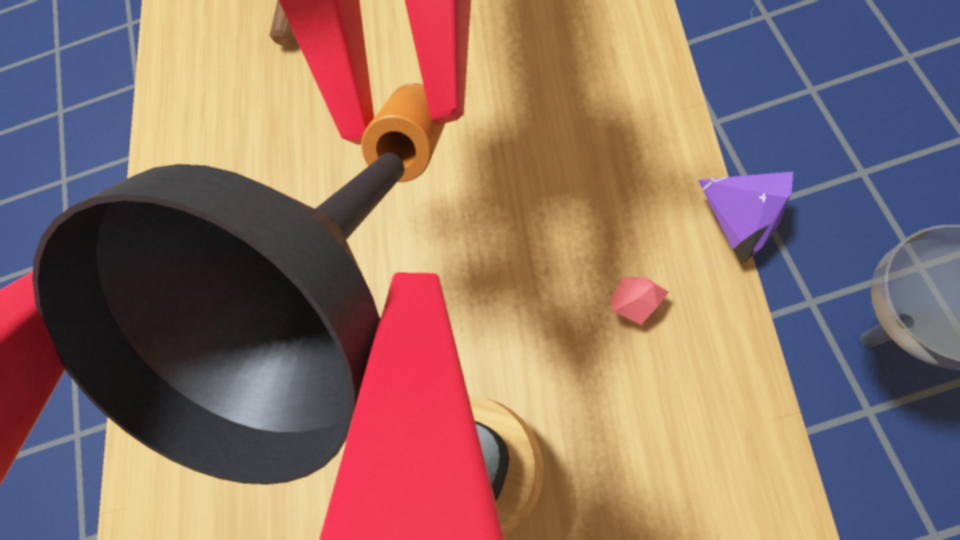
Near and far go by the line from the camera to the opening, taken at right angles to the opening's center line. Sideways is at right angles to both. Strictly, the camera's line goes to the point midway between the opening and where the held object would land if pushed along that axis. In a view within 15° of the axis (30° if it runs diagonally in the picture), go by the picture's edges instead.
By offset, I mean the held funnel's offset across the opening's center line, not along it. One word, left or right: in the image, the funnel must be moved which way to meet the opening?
left

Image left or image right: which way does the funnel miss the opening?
Image right

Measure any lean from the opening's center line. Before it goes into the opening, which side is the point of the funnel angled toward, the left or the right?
It's angled toward the right.

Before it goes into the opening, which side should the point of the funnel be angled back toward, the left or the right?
It should be angled back toward the left.

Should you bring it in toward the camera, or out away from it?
In toward the camera
